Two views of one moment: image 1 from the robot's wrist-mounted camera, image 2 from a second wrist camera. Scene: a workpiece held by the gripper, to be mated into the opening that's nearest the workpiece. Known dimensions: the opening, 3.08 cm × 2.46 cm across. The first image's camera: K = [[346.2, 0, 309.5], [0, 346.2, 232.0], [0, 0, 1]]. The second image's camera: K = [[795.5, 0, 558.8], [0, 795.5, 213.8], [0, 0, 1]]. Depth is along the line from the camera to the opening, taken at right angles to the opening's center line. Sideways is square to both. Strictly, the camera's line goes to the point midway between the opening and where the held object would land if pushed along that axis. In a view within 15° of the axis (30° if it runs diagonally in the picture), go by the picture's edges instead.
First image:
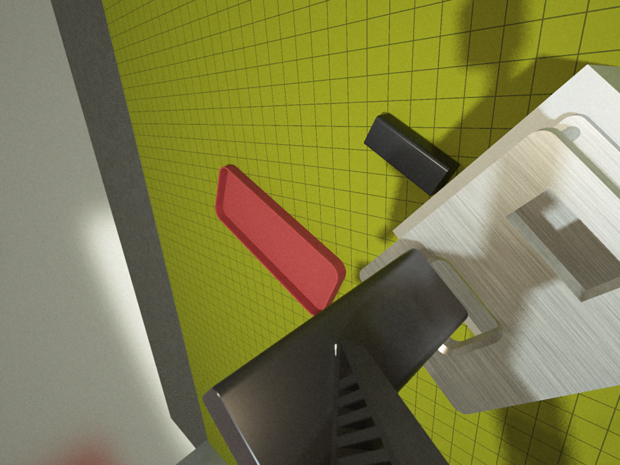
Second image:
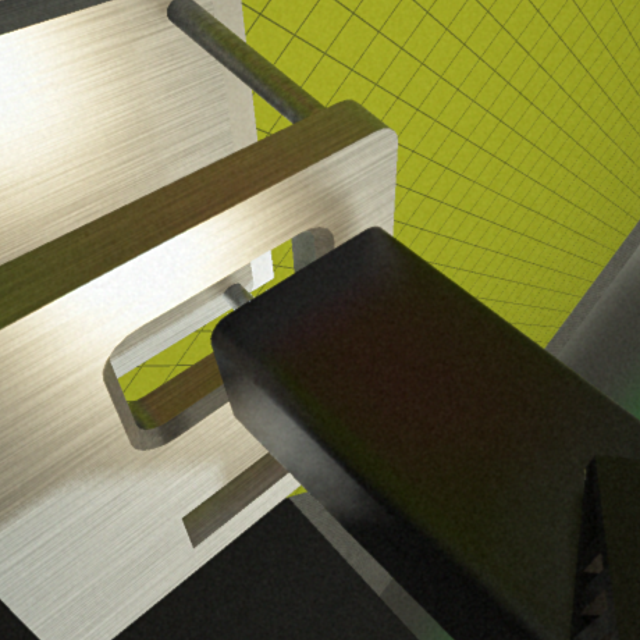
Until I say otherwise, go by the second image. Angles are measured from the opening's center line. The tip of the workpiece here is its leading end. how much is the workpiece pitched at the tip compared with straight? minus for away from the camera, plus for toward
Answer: -6°
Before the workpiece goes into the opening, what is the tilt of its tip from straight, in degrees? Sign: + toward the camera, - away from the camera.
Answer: -6°
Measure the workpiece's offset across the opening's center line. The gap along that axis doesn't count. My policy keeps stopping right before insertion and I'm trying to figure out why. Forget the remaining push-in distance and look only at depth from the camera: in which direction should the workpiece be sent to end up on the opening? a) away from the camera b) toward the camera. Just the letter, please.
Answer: b
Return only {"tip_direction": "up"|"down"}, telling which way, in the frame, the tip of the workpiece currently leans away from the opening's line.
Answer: {"tip_direction": "down"}
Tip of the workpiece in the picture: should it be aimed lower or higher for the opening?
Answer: higher
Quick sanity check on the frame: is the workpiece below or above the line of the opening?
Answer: Above
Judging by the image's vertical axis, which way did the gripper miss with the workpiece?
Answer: Up
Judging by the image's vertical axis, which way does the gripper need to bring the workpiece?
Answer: Down
